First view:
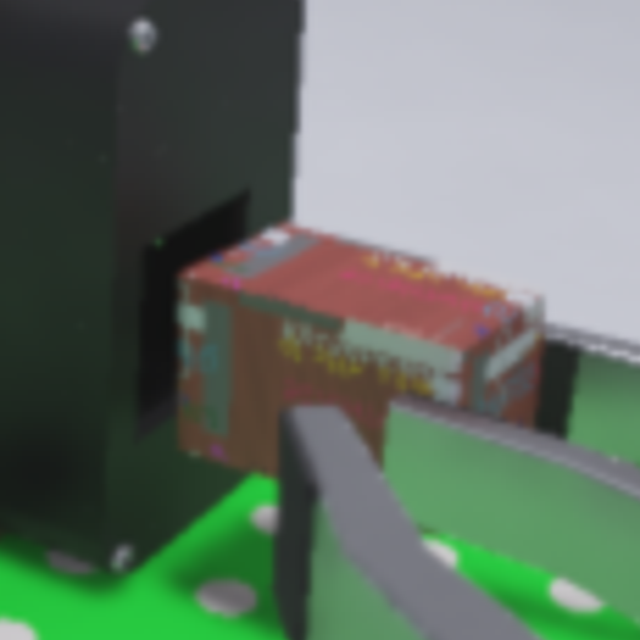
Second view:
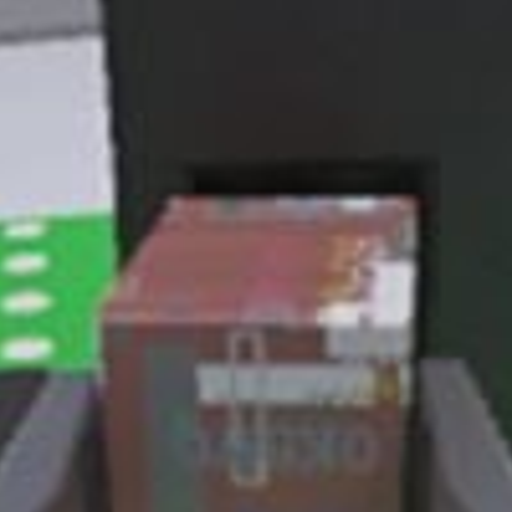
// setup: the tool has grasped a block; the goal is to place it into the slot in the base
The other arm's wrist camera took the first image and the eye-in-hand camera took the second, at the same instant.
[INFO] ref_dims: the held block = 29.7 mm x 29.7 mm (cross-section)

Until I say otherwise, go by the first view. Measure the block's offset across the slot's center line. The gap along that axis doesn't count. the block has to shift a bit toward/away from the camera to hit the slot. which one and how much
away, 1 mm
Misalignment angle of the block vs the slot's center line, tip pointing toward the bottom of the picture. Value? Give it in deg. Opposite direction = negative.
0
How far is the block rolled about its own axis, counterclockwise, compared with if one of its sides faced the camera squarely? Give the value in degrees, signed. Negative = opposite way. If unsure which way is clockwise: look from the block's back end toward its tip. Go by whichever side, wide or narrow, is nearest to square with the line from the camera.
27
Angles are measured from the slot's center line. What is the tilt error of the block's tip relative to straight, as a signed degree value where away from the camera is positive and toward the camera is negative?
+6°
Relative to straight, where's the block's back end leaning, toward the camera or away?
It's leaning toward the camera.
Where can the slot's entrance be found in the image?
x=194, y=312
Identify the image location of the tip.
x=231, y=333
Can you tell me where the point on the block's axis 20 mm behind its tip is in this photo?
x=335, y=363
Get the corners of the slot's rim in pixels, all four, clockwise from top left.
x=148, y=255, x=243, y=201, x=233, y=363, x=141, y=428
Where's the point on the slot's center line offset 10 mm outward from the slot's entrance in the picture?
x=246, y=328
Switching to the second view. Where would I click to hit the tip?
x=296, y=311
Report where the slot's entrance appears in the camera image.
x=310, y=284
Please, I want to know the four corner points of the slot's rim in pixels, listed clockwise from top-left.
x=189, y=178, x=423, y=171, x=423, y=386, x=201, y=392
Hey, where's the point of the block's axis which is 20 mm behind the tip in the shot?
x=281, y=364
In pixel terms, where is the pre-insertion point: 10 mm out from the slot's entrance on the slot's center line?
x=311, y=311
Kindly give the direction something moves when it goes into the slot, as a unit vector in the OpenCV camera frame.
[0.08, -0.38, 0.92]
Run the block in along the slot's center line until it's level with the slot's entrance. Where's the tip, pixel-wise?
x=296, y=289
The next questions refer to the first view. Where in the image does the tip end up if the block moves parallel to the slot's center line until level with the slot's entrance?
x=188, y=320
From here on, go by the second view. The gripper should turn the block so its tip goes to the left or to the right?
So the tip goes to the left.
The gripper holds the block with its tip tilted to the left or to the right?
The tip is tilted to the right.
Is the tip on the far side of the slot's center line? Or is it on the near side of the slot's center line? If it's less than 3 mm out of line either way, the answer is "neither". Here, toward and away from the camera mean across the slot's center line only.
neither
